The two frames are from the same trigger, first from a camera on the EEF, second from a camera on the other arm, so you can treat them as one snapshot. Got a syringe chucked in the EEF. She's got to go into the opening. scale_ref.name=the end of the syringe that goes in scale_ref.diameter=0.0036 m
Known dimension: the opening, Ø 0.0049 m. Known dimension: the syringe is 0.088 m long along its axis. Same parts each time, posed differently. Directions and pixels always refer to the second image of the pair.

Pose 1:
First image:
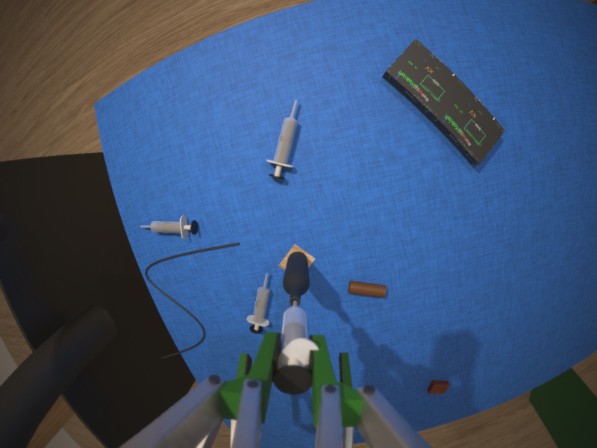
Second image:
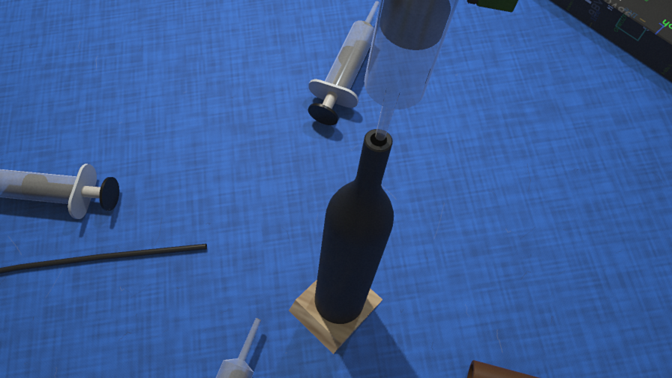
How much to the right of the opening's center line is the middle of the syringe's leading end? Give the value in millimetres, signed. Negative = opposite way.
0
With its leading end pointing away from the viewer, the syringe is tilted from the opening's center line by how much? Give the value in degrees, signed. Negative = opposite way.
+3
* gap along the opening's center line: 1 mm

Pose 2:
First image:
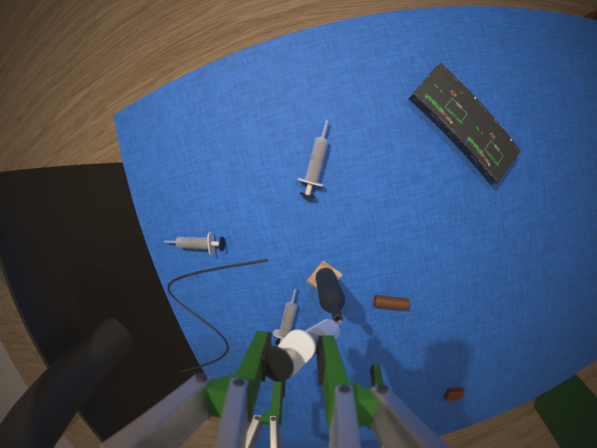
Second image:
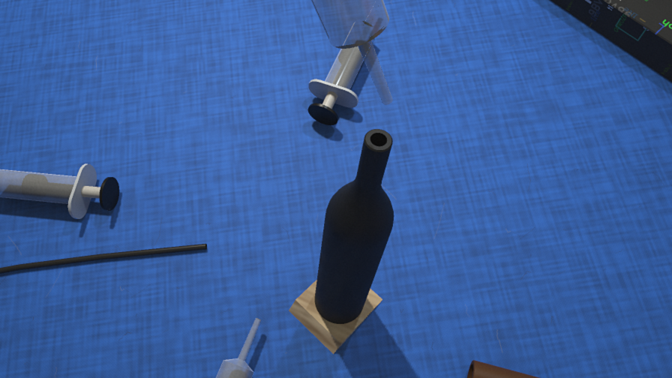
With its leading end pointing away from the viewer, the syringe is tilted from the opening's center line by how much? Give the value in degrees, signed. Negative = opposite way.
-6
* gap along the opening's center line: 13 mm

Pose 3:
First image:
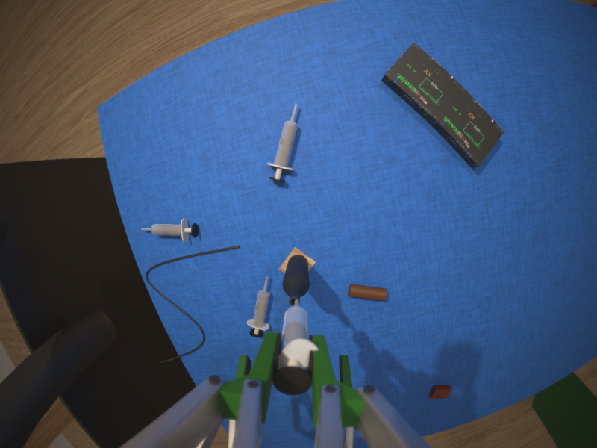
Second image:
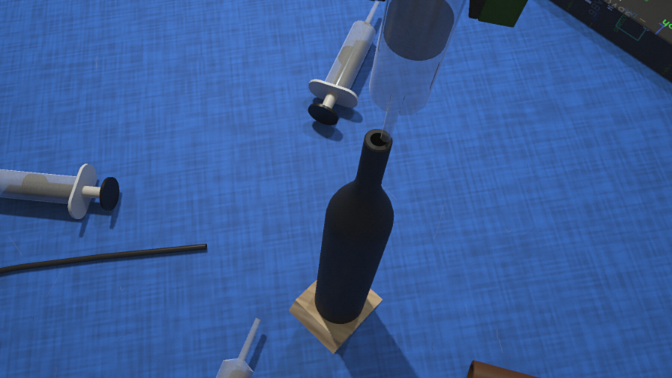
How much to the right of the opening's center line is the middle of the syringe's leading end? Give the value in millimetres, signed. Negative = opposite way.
+2
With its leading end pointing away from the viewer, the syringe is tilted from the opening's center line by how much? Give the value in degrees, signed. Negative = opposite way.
+6
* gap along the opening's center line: 0 mm

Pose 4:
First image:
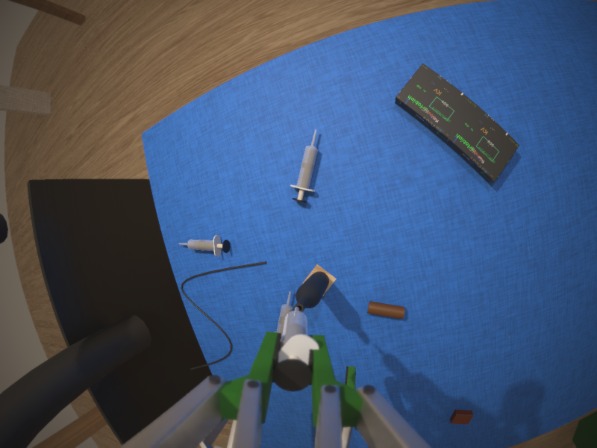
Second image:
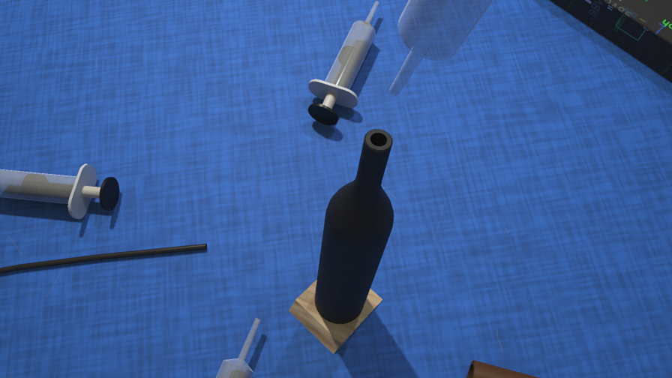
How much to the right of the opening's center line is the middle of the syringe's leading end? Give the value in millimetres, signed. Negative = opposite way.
+1
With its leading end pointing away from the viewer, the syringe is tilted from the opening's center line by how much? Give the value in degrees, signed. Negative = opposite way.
+4
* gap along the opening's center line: 16 mm
